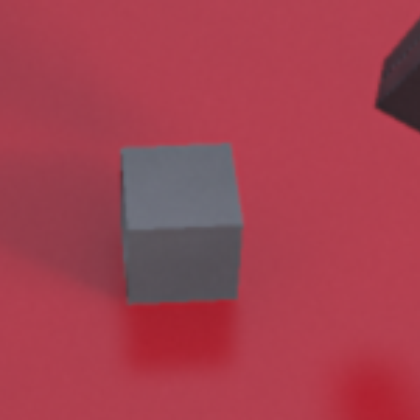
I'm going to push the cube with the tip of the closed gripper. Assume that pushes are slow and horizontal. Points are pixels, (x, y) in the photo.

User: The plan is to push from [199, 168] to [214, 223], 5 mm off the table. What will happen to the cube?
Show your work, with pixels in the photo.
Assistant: In the photo, it goes mostly down.
The center of mass is at [179, 223]. Projected to the push's height, it's at [178, 249].
The push's line passes right of the center of mass.
Pushing down, right of the center of mass, turns it clockwise.
Answer: It slides, and turns clockwise by about 40° (seen from above).
